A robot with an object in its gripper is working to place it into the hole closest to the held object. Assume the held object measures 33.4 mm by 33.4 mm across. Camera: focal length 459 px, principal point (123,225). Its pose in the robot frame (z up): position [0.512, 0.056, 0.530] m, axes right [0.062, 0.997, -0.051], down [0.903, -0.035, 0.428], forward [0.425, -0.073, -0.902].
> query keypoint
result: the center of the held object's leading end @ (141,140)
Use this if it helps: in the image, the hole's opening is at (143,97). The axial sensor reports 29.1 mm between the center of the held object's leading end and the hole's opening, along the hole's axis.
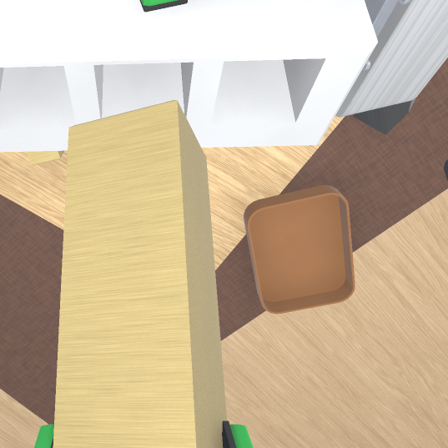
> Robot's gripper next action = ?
Tilt the object's rear end 4 degrees nearer to the camera, pivoting on its tip. Roll it 21 degrees clockwise, as seen from its rear end. Shift the object 1.0 mm to the right and 13.7 mm further from the camera. Then guide it straight in.
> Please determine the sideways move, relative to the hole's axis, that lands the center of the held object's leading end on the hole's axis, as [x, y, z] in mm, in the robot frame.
[10.7, 0.6, -8.7]
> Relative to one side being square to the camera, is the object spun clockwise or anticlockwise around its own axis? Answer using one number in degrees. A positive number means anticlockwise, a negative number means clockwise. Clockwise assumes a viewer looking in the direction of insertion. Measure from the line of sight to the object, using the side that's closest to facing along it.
20
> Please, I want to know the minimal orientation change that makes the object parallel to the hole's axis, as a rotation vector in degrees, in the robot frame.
[0, -4, 0]
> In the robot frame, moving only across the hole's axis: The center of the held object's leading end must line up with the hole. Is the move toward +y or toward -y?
+y
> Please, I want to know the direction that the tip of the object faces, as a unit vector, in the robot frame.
[-0.68, 0.00, -0.73]
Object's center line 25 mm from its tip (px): (142,213)
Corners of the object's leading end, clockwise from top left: (74,125), (174,99), (201,153), (116,171)
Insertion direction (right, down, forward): [0.00, -0.90, 0.43]
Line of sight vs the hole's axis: 49 degrees
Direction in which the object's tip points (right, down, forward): [0.00, -0.93, 0.37]
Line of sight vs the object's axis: 58 degrees
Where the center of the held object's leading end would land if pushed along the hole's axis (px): (140,70)
